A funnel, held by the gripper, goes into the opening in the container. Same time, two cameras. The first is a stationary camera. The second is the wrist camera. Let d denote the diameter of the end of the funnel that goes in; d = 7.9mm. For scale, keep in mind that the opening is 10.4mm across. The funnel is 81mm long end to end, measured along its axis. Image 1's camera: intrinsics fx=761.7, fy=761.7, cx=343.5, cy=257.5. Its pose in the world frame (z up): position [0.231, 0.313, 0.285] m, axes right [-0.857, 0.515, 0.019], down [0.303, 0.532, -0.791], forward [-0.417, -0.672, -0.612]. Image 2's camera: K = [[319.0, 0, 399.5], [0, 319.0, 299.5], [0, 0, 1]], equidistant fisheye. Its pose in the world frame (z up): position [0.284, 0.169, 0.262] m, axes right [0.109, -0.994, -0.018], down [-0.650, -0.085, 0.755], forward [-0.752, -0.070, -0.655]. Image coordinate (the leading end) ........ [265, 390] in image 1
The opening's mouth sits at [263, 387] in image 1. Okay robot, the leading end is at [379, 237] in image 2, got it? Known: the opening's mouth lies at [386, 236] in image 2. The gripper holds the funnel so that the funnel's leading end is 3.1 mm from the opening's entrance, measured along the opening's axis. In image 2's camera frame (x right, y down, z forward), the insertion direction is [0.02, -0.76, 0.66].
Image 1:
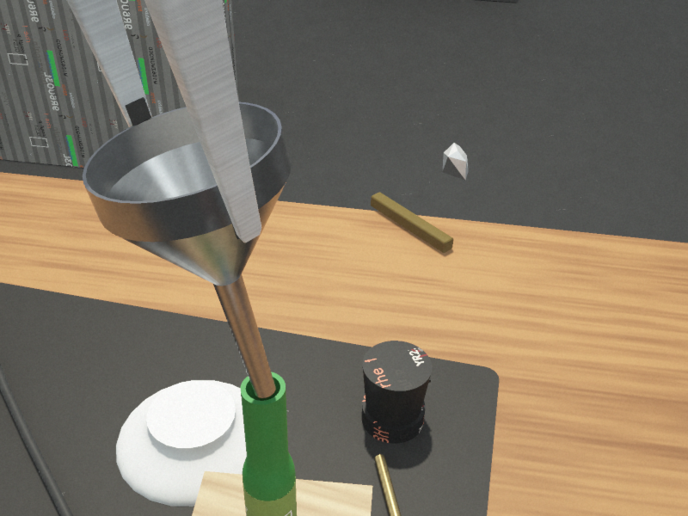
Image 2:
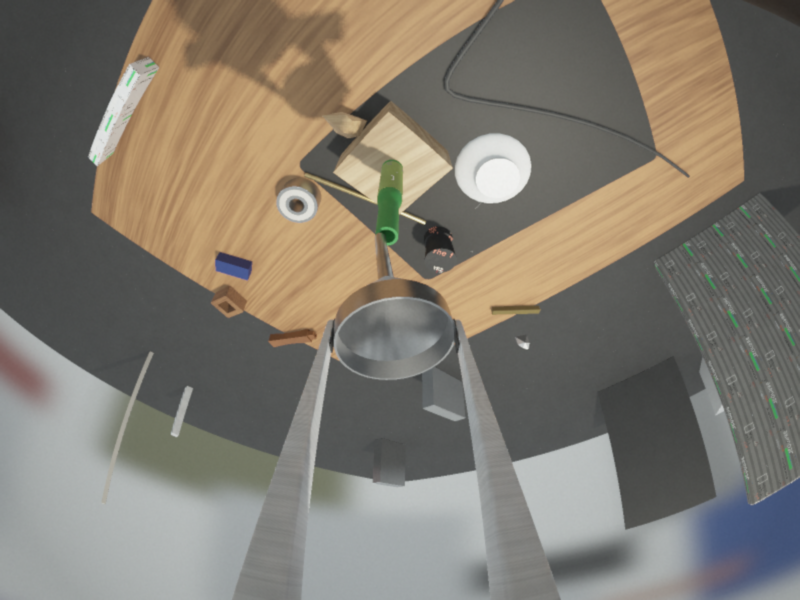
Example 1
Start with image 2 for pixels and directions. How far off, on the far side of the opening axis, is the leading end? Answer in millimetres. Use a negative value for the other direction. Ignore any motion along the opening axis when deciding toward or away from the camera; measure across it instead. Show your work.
Image 2: leading end at [379, 237], opening at [386, 236]
Image 1: leading end at [265, 390], opening at [263, 387]
Let g be the gap along the axis, d the offset away from image 2's camera, and s the offset to the right in image 2
s ≈ -3.8 mm
In image 2 it looks 1.0 mm out along the axis: 0.61 g + 0.79 d + 0.01 s = 1.0
In image 1 it looks 0.6 mm across the axis (right is positive): 0.92 d - 0.4 s = 0.6
Solving: g = 3.0 mm, d = -1.0 mm
Final answer: -1.0
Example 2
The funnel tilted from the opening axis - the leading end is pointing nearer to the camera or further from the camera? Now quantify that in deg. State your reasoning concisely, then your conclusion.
If it were straight, the funnel would be seen about 38° from end-on
It's seen about 30° from end-on
Its rear end leans 38 - 30 = 8° nearer to the camera, so its leading end points further from the camera
Final answer: further, 8°
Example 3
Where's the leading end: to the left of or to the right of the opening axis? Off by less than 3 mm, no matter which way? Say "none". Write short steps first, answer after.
Leading end at [379, 237], opening at [386, 236]
Gap along the axis ≈ 3.1 mm
Pushed straight in, it lands at [380, 234]
Its miss has a component of 6.5 px to the left
Scale that way ≈ 1.7 px/mm
Offset = 6.5 / 1.7 = 3.8 mm
Final answer: left
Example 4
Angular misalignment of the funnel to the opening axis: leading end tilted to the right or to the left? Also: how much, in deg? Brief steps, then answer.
Leading end at [379, 237]
50 mm back along its center line: [388, 292]
If it were straight, that would be at [373, 303]
The difference has a component of 13.7 px to the right
At about 2.17 px/mm, that's 13.7 / 2.17 = 6.3 mm
Its rear end leans asin(6.3 / 50) = 7° that way, so its leading end points to the left
Final answer: left, 7°
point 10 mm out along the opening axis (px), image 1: [261, 364]
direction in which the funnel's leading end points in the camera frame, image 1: [0.18, 0.80, 0.58]
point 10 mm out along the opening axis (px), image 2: [385, 247]
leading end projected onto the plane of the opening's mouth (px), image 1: [265, 397]
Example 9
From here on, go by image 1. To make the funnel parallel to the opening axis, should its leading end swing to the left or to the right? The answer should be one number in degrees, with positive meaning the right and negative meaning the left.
-11
